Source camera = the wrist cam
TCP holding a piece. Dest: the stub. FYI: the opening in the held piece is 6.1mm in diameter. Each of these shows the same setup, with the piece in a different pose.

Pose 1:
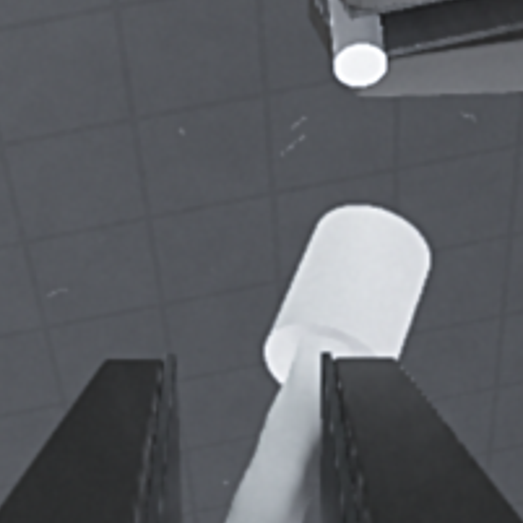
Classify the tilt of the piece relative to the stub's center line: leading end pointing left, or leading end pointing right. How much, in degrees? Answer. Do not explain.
right, 20°
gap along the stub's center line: 27.7 mm

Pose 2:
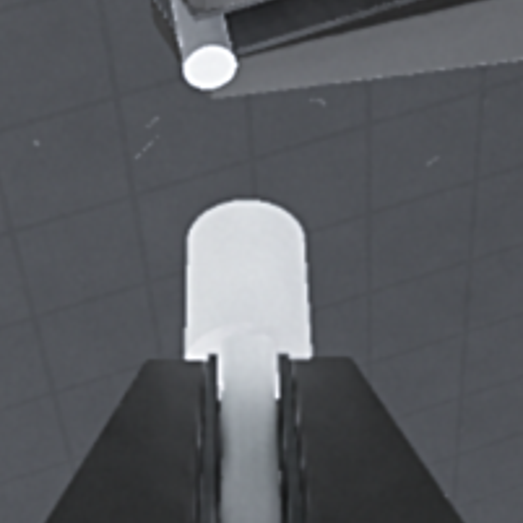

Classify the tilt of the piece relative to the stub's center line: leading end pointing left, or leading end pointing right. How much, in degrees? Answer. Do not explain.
right, 8°
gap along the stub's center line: 24.4 mm
